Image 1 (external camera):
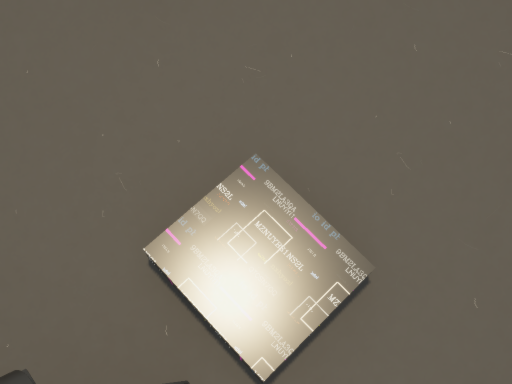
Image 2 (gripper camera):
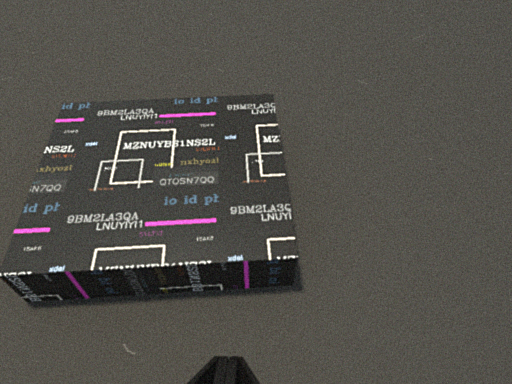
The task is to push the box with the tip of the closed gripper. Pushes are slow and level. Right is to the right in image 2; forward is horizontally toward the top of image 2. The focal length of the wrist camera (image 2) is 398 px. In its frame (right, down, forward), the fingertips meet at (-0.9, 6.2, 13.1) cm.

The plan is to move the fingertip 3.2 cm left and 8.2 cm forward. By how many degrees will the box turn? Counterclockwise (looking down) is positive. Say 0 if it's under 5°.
0
